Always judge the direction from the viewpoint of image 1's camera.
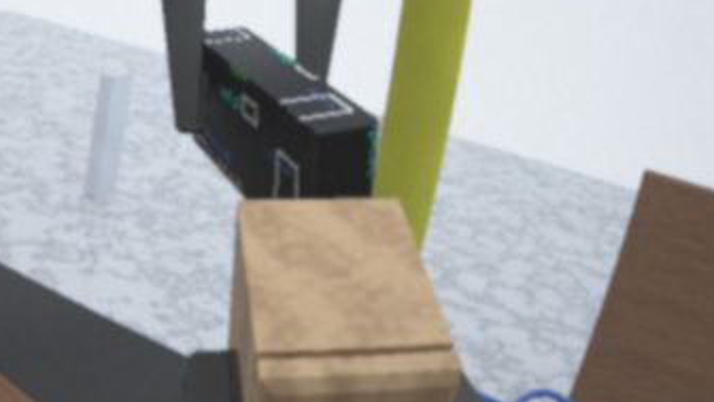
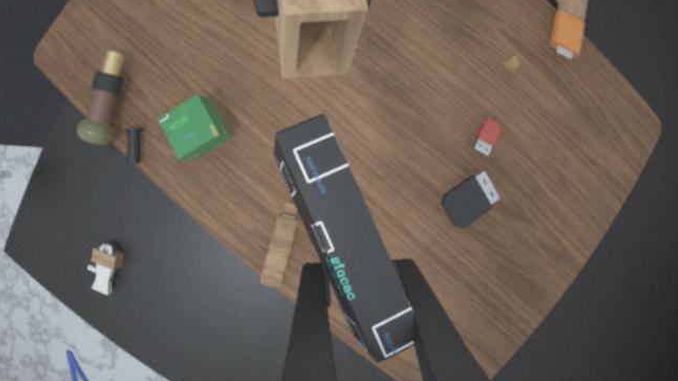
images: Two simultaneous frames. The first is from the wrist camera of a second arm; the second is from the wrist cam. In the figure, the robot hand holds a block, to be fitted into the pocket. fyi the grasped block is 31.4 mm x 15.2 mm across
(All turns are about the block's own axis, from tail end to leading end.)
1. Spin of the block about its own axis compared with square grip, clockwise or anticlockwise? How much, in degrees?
anticlockwise, 1.9 deg
